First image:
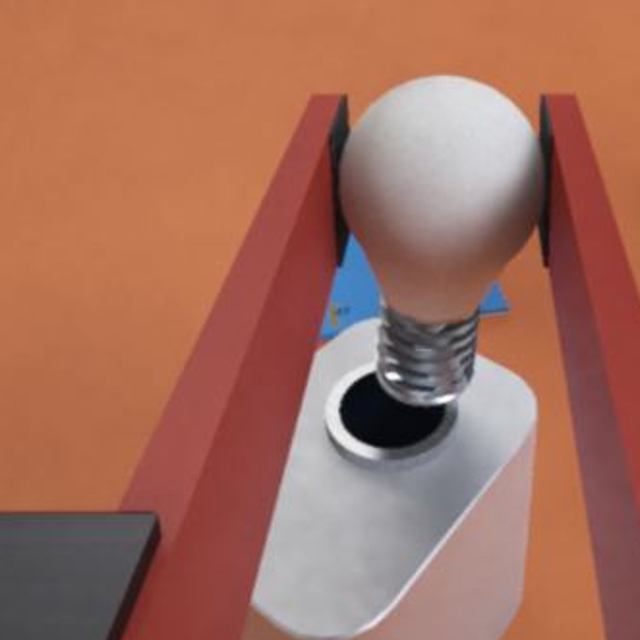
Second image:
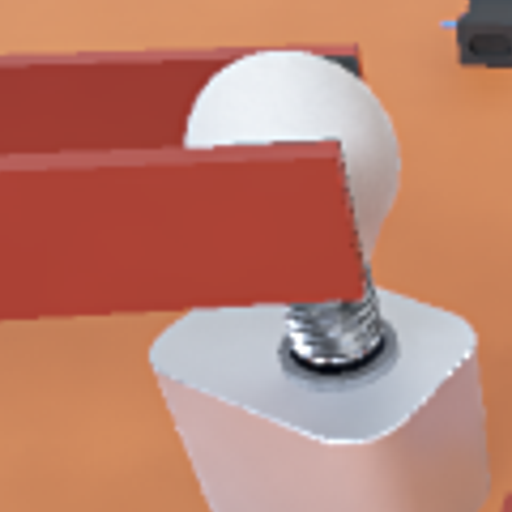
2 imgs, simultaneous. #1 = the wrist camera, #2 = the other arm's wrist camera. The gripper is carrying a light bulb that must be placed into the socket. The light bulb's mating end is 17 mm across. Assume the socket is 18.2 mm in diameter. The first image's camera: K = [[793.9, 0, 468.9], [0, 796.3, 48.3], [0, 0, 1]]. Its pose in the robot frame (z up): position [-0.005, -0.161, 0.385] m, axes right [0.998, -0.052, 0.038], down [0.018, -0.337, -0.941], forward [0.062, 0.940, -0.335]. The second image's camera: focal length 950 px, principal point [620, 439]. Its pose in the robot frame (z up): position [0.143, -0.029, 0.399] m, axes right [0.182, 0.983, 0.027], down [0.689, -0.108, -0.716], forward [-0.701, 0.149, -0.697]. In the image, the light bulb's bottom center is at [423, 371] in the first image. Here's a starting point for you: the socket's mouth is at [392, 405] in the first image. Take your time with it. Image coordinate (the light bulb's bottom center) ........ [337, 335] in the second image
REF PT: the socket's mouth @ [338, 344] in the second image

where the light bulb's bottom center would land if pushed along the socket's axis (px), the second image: [343, 361]

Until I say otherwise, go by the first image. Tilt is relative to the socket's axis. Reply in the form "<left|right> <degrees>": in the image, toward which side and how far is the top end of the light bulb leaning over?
right 4

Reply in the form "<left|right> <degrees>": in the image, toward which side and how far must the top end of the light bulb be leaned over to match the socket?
left 4
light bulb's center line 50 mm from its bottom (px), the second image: [277, 78]
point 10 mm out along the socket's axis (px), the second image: [328, 302]

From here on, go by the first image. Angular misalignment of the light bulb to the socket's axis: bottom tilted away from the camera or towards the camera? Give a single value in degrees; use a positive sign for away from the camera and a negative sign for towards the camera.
0
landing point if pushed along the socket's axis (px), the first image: [423, 401]
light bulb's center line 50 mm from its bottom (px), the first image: [450, 99]
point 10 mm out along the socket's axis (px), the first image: [393, 358]
